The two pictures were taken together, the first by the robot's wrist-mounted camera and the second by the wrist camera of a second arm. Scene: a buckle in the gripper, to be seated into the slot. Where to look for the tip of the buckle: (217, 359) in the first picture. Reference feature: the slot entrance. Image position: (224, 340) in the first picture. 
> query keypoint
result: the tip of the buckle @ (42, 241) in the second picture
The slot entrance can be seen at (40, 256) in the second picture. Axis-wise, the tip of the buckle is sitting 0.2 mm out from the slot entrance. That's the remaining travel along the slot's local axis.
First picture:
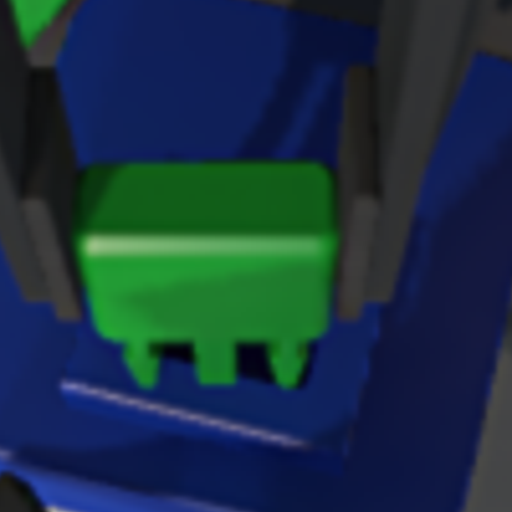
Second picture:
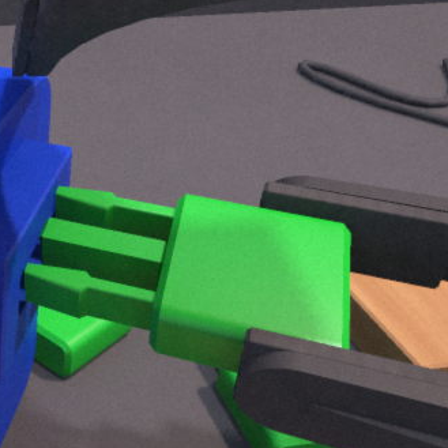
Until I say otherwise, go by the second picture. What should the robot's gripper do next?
Turn the buckle 15° clockwise, as seen from its rear end. Move the buckle 2.2 mm down in the image and 1.3 mm away from the camera. Then push it straight in.
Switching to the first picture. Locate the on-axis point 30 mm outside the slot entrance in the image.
(217, 227)
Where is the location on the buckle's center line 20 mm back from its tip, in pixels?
(212, 291)
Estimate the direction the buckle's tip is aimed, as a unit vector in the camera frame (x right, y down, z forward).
[0.00, 0.33, 0.94]
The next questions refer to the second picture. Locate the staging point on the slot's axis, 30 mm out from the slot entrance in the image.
(255, 303)
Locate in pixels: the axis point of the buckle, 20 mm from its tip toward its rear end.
(183, 271)
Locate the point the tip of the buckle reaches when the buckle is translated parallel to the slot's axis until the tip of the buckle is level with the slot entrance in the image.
(41, 240)
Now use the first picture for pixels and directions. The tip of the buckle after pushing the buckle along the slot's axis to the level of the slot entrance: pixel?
(217, 359)
